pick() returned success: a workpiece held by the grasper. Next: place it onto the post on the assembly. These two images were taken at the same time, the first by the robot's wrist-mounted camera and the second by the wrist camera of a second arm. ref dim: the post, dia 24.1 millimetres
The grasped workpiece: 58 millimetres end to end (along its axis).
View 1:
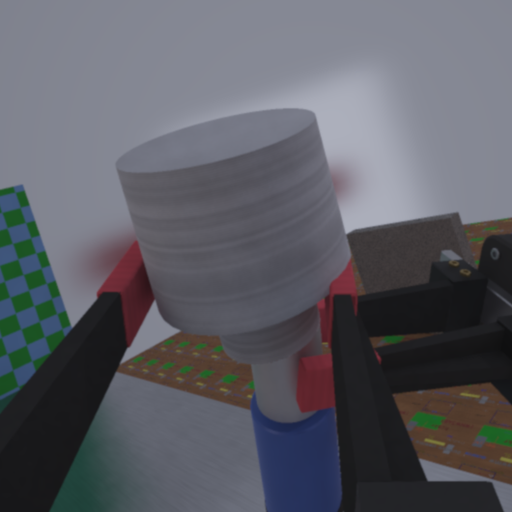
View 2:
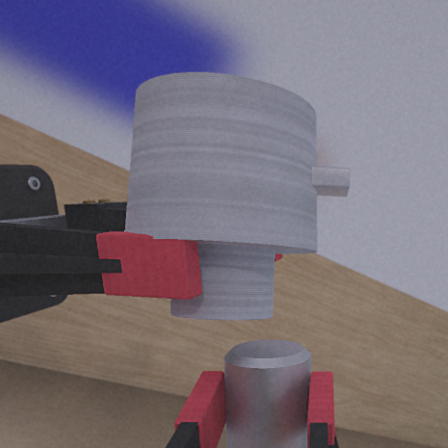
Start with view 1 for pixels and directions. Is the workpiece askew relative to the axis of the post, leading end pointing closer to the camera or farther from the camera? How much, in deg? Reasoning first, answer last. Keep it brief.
If it were straight, the workpiece would be seen about 53° from end-on
It's seen about 55° from end-on
Its tail end leans 55 - 53 = 2° farther from the camera, so its leading end points closer to the camera
So: closer, 2°
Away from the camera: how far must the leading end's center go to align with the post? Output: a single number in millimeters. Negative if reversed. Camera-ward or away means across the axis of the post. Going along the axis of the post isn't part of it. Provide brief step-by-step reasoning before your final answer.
View 1: leading end at (271, 328), post at (282, 319)
View 2: leading end at (222, 315), post at (267, 348)
Let g be the gap along the axis, d the offset away from view 1's camera, and s the offset to the right in view 1
s ≈ -3.6 mm
In view 1 it looks -2.0 mm out along the axis: 0.81 g + 0.59 d + 0.01 s = -2.0
In view 2 it looks -12.8 mm across the axis (right is positive): 0.96 d - 0.29 s = -12.8
Solving: g = 8.1 mm, d = -14.4 mm
So: 14.4
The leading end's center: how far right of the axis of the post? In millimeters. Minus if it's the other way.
-3.6
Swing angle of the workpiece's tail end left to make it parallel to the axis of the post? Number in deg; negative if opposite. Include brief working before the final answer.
Leading end at (271, 328)
50 mm back along its center line: (226, 166)
If it were straight, that would be at (249, 163)
The difference has a component of 23.3 px left
At about 3.99 px/mm, that's 23.3 / 3.99 = 5.8 mm
Its tail end leans asin(5.8 / 50) = 7° that way, so its leading end points right
So: -7
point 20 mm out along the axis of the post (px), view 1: (275, 264)
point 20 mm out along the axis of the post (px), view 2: (266, 277)
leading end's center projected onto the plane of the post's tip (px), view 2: (223, 342)
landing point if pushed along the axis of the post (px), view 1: (274, 351)
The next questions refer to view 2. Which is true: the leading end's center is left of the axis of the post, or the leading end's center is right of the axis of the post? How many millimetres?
left, 12.4 mm
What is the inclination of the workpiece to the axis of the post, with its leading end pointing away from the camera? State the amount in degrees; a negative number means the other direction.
-6
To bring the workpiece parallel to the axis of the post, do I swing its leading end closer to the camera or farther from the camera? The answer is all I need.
farther
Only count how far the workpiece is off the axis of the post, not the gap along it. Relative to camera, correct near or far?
Near
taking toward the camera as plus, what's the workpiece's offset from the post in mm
-8.3 mm
